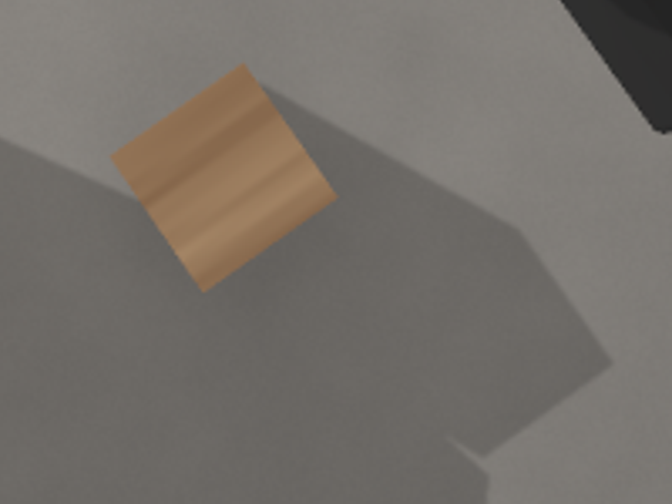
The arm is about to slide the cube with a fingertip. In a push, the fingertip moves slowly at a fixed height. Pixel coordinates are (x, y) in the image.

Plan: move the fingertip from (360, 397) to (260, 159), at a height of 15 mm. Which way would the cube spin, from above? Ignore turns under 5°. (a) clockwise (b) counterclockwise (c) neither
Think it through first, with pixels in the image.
In the image, it goes mostly up.
The center of mass is at (222, 178).
The push's line passes right of the center of mass.
Pushing up, right of the center of mass, turns it counterclockwise.
Answer: b
